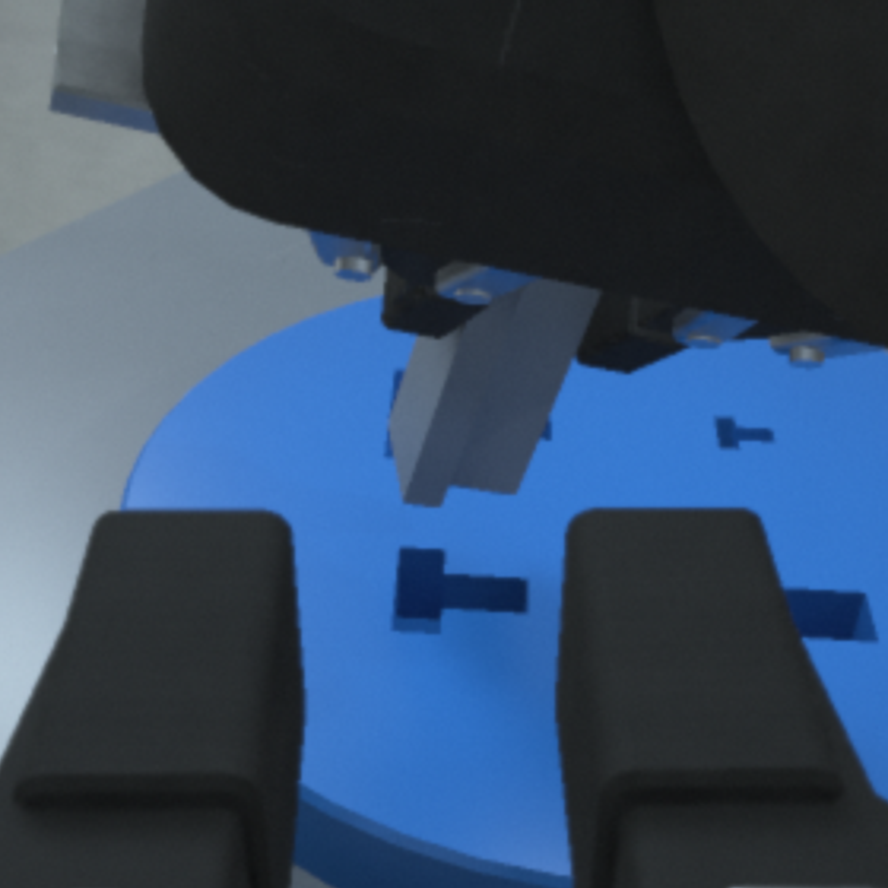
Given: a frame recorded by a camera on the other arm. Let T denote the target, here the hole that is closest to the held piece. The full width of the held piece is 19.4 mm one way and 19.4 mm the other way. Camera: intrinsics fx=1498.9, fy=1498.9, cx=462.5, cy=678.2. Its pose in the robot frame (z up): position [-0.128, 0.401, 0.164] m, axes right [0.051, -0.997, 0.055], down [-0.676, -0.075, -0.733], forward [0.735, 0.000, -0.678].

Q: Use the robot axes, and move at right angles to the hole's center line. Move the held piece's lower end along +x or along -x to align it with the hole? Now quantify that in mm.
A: -x, 12.8 mm
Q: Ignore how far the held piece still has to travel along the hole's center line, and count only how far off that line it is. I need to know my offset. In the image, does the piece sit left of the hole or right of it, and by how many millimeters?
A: Left of it, 2.6 mm
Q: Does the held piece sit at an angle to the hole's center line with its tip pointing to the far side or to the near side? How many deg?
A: far side, 0.7 deg
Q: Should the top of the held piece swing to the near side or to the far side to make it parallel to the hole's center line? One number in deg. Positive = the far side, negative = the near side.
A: 0.7
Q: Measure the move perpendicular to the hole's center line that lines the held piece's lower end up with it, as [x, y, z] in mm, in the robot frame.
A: [-12.8, -2.8, 0.0]
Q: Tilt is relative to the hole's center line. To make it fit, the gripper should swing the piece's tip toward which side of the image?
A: Right
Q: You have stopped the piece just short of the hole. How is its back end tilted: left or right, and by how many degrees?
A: Right, 14.2°
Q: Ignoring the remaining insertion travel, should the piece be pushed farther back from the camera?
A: No.
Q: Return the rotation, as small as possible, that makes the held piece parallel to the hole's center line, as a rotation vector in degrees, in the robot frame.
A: [-14, 0, 0]
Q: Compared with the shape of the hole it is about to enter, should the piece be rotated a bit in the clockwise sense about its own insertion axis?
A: Yes
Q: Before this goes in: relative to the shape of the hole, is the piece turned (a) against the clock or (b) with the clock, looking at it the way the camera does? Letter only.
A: a
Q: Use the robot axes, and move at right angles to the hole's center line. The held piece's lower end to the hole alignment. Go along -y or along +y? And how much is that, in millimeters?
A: -y, 2.8 mm
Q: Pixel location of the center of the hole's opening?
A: (461, 591)
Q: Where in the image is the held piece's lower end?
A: (452, 476)
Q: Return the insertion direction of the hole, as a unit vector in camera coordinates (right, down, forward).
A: [-0.05, 0.73, 0.68]
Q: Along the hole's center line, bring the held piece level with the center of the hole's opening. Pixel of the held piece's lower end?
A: (448, 540)
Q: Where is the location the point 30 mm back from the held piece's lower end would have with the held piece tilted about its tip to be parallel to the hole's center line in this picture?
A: (462, 303)
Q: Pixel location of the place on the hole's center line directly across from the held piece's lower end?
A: (466, 527)
